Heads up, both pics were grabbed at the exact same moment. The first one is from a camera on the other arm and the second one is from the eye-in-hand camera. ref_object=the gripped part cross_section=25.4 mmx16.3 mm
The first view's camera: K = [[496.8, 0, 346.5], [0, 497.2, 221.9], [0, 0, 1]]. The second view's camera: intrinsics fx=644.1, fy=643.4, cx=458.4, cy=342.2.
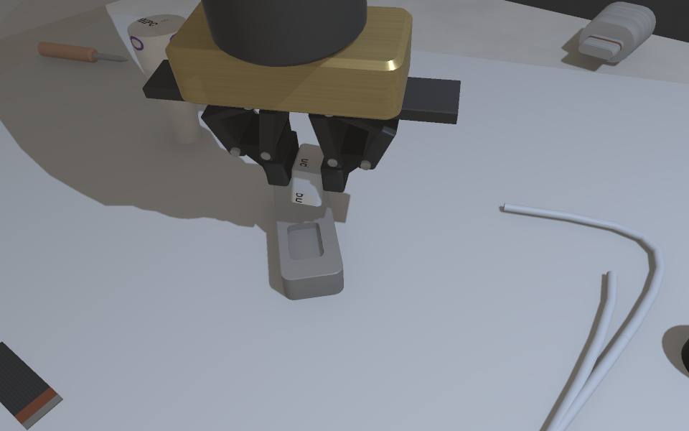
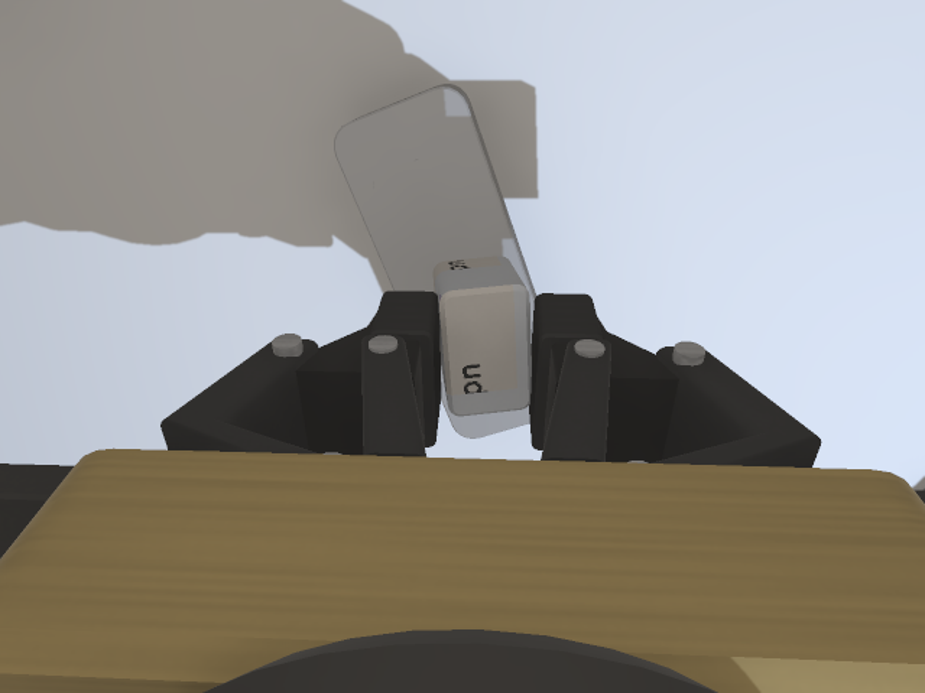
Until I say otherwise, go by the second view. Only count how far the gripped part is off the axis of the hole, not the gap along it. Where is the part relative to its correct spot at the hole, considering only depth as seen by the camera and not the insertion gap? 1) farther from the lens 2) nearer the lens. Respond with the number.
2
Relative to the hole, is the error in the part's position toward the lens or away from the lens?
Toward the lens
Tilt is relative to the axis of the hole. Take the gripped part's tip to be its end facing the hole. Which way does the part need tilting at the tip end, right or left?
Right
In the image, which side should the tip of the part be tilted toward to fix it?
Right
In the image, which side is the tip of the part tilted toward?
Left
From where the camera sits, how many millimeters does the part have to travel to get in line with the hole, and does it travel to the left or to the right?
1.0 mm, to the right
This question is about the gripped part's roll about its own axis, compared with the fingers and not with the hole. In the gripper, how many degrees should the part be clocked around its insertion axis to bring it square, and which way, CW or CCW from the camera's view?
4° CW
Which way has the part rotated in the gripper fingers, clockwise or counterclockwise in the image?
Counterclockwise
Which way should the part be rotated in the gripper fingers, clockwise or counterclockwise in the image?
Clockwise
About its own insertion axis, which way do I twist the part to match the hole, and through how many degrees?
Counterclockwise, through 16 degrees.
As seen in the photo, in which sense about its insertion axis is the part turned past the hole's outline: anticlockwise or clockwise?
clockwise
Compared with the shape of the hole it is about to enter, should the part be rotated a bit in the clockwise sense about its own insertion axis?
No
